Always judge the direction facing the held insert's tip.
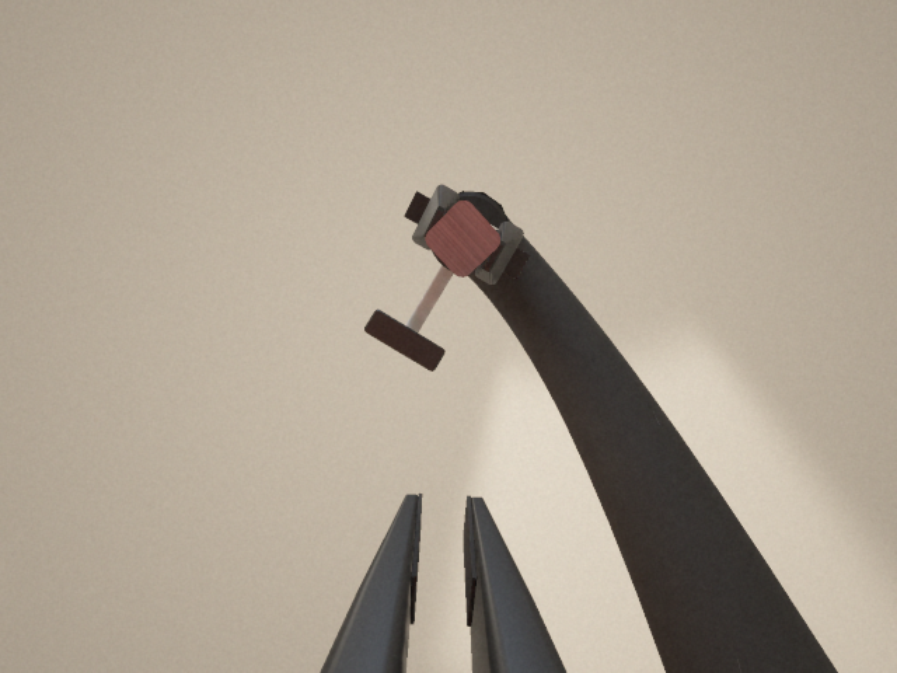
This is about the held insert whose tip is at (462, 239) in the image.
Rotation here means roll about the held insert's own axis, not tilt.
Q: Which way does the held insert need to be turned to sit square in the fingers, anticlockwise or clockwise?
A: Anticlockwise
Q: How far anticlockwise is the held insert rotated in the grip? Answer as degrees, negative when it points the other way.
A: -18
